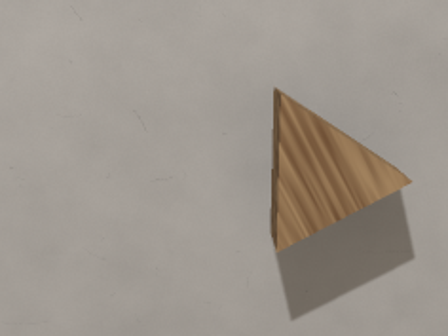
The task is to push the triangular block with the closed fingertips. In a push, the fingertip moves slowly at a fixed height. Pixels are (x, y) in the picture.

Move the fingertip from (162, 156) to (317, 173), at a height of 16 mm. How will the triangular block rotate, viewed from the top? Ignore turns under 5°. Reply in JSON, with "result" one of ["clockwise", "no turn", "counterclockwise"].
{"result": "no turn"}
